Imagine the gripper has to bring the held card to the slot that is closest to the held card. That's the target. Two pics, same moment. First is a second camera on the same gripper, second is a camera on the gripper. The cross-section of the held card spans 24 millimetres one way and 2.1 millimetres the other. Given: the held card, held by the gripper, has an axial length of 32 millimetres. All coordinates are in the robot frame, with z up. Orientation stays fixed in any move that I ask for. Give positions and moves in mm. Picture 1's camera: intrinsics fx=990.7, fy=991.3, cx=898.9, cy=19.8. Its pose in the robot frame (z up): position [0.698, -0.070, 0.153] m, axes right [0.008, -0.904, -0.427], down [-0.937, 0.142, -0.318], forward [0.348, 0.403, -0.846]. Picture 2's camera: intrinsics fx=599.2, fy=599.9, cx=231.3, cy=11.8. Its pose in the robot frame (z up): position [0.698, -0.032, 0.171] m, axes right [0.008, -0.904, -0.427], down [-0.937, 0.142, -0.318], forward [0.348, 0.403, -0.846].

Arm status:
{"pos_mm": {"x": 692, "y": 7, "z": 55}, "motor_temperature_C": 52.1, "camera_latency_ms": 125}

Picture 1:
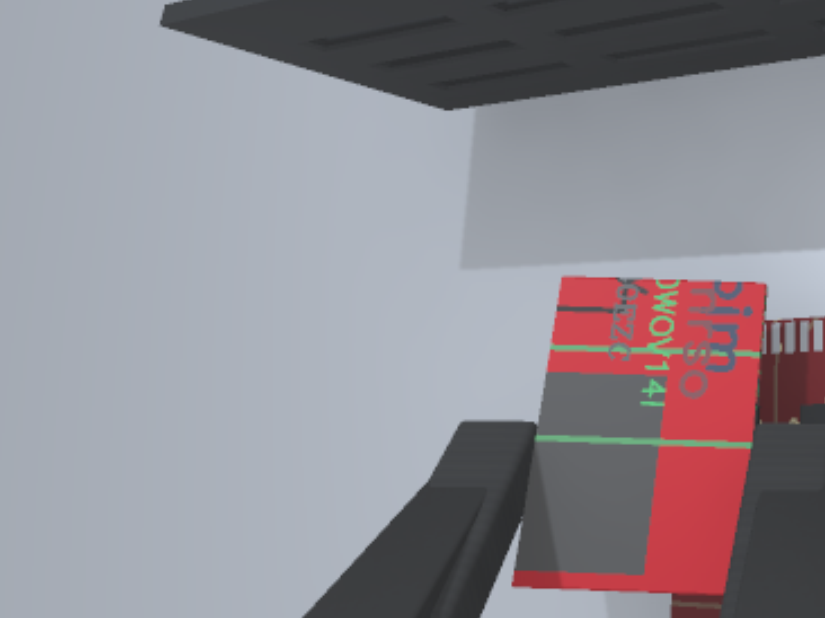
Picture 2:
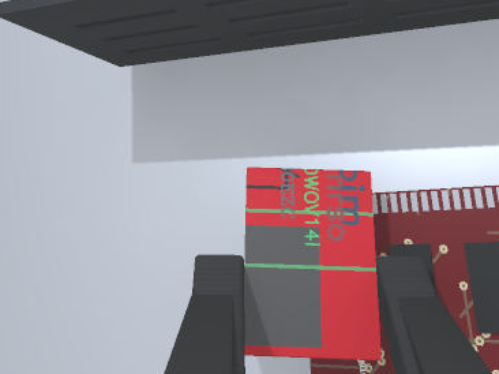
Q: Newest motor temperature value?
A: 52.1 C
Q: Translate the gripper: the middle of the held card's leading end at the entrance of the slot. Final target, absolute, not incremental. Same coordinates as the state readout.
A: {"x": 721, "y": 7, "z": 55}
